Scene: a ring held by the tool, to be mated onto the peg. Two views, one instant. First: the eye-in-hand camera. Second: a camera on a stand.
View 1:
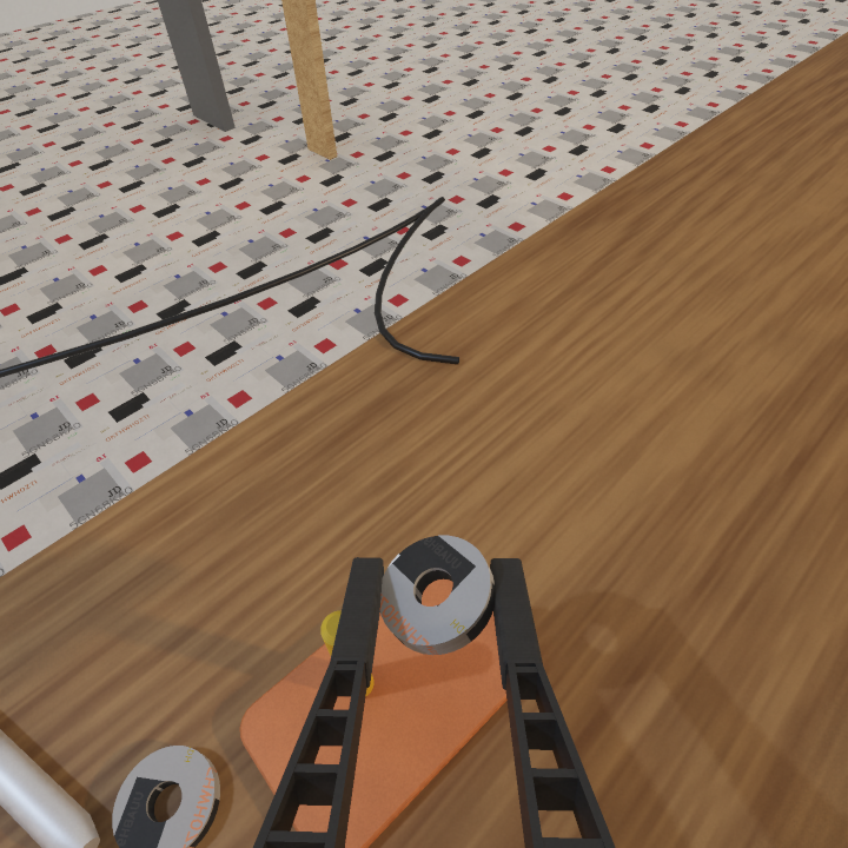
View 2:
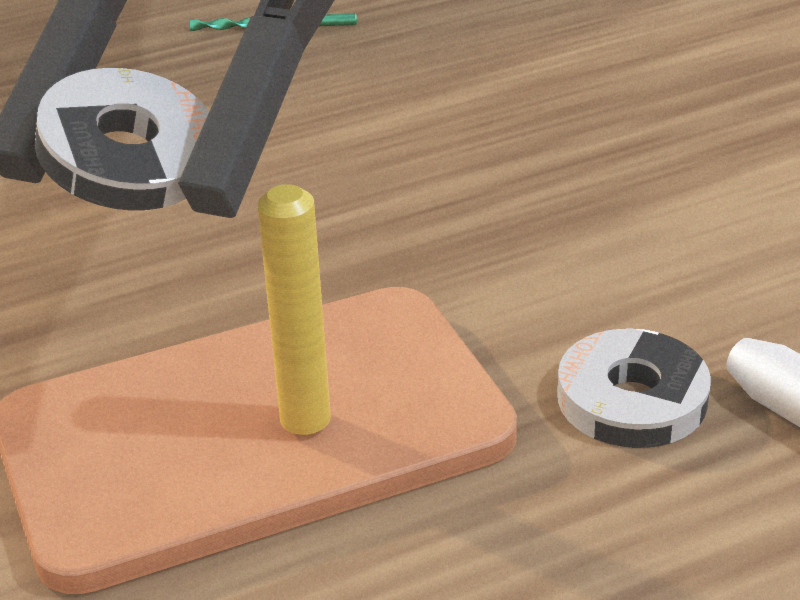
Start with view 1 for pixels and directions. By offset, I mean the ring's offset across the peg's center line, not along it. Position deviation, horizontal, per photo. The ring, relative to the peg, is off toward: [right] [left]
Right
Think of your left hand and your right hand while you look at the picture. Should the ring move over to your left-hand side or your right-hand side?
It should move over to the left-hand side.
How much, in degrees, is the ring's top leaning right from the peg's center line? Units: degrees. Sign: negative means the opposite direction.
-16.7
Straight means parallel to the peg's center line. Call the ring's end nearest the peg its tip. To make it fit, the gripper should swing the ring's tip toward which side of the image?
Left
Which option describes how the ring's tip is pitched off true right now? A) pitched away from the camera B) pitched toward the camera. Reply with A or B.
B
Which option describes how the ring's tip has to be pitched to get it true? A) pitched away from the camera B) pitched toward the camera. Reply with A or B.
A
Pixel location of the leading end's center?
(440,597)
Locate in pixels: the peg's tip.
(337,625)
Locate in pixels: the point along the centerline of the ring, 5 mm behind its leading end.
(435,590)
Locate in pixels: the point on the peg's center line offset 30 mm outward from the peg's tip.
(321,580)
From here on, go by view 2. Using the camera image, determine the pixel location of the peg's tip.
(284,193)
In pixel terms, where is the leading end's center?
(124,151)
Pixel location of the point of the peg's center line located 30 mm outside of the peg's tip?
(271,52)
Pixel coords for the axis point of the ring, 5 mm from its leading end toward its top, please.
(127,131)
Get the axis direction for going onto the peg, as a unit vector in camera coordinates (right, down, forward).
[0.03, 0.81, 0.59]
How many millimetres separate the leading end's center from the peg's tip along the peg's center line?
7.3 mm
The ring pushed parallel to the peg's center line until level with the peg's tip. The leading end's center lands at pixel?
(129,184)
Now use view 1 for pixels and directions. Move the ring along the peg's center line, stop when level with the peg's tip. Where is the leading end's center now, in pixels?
(440,607)
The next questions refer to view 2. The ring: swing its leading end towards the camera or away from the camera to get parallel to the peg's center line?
Towards
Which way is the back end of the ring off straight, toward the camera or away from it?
Toward the camera, by 11.5°.
